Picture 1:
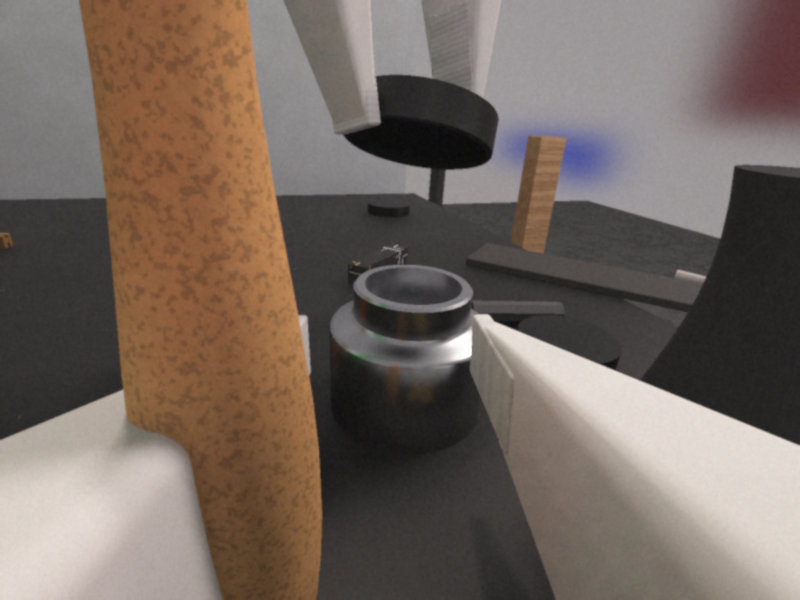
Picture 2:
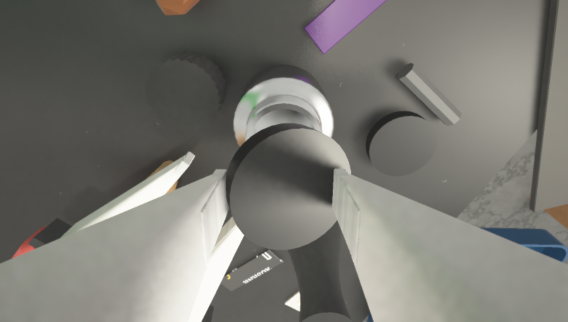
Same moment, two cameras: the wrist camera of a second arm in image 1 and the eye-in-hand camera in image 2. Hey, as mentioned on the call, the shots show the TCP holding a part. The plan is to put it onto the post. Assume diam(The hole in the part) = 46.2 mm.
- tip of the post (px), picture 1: [413, 284]
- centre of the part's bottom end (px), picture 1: [416, 147]
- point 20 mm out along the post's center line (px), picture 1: [417, 231]
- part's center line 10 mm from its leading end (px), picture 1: [421, 116]
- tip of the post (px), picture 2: [284, 139]
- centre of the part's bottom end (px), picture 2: [284, 182]
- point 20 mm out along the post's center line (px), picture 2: [284, 156]
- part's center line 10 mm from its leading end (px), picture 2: [293, 191]
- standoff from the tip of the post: 48.0 mm
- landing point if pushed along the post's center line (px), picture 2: [283, 134]
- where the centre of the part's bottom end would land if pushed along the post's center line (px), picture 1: [407, 281]
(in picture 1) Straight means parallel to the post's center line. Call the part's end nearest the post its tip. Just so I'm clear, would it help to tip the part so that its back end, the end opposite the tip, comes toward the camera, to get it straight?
Yes
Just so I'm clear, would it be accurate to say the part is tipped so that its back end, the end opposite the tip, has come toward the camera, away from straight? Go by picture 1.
No
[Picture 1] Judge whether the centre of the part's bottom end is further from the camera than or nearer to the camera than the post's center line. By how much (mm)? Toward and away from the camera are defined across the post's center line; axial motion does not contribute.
further, 1.9 mm
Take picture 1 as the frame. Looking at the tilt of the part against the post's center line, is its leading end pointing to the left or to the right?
left
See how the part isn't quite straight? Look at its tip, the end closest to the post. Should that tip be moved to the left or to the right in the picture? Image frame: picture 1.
Right
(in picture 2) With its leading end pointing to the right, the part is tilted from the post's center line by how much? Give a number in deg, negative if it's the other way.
-20
